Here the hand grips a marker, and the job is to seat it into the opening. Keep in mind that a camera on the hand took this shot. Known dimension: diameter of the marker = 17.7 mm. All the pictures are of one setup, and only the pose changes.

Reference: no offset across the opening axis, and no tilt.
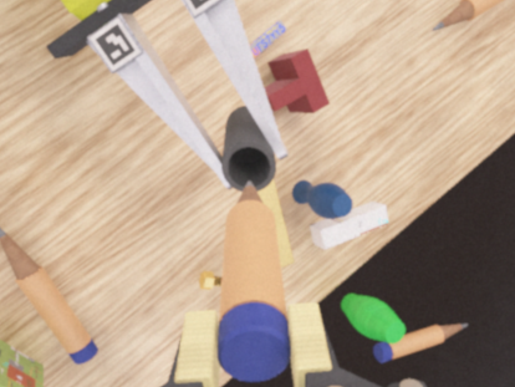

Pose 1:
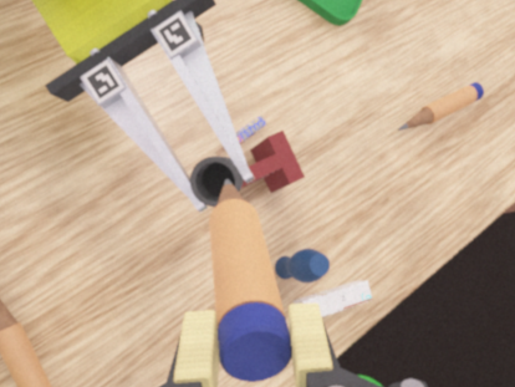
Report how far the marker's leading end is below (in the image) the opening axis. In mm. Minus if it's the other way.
-2

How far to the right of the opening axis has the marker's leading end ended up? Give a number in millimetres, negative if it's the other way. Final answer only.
8

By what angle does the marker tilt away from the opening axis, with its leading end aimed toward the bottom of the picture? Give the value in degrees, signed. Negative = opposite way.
-20
